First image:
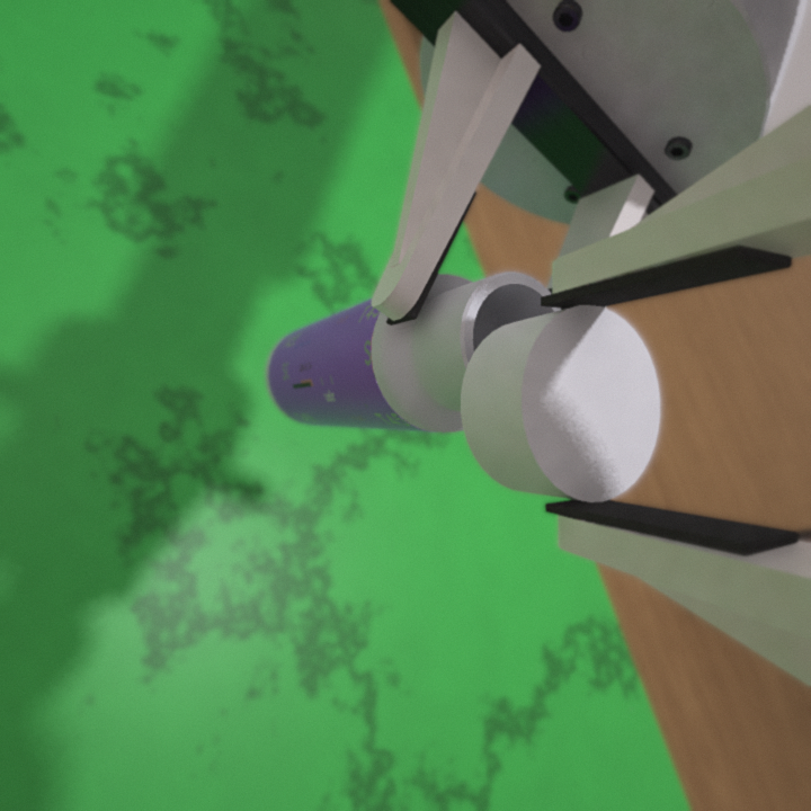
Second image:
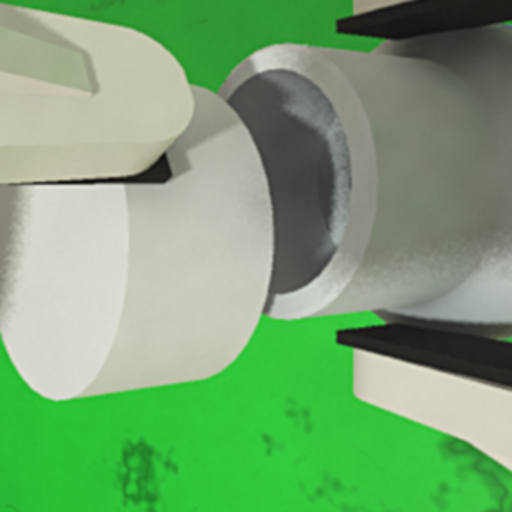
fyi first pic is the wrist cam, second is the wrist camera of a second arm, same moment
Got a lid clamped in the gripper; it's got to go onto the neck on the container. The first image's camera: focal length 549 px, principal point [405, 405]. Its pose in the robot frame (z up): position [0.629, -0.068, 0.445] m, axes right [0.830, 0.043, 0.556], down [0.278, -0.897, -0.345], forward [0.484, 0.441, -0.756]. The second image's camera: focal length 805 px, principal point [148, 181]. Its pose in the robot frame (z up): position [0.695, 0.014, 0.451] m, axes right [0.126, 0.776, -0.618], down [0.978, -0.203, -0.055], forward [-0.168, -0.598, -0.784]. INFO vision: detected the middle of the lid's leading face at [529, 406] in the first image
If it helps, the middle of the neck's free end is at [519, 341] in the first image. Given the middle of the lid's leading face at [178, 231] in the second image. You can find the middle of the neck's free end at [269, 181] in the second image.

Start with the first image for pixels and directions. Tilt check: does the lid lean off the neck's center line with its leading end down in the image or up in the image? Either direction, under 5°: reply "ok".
ok
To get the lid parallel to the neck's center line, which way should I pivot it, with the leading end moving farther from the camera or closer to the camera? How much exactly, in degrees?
0°
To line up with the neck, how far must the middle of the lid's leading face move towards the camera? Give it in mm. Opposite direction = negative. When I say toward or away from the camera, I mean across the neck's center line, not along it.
-1.6
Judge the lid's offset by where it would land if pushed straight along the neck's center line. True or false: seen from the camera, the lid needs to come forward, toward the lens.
False
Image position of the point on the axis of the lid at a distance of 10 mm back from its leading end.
[578, 403]
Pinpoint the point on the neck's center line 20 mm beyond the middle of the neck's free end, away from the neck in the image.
[622, 323]
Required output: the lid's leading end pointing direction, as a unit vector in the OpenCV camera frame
[-0.49, 0.04, 0.87]
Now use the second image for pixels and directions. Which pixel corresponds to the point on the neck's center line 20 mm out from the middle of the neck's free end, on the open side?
[48, 181]
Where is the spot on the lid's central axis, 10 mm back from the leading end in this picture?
[81, 233]
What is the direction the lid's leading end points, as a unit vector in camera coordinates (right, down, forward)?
[0.84, 0.01, 0.54]
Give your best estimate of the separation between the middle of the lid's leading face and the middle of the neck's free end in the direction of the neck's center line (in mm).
2.8
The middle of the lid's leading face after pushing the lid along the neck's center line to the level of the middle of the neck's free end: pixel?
[203, 230]
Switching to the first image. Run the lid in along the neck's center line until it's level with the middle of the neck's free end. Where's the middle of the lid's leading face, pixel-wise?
[517, 406]
